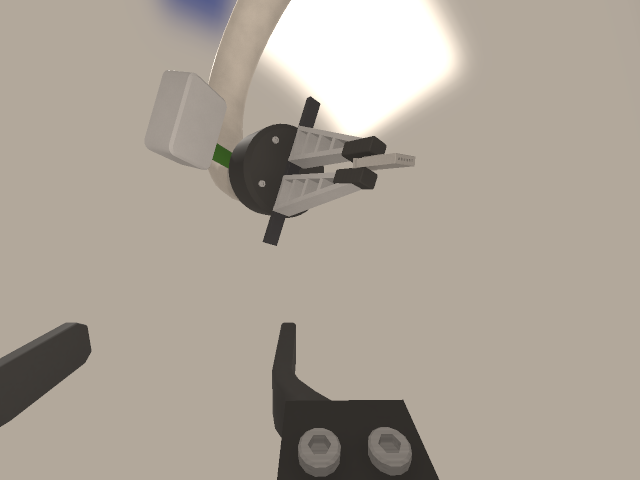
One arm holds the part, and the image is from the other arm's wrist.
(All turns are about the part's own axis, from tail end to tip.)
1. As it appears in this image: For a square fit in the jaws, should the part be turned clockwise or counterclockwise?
Clockwise
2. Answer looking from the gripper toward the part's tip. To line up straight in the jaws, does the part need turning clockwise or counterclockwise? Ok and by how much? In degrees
18.9 deg counterclockwise
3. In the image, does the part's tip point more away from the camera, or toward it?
Toward
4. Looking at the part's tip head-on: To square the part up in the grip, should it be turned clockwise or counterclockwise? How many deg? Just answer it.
18.9 deg clockwise
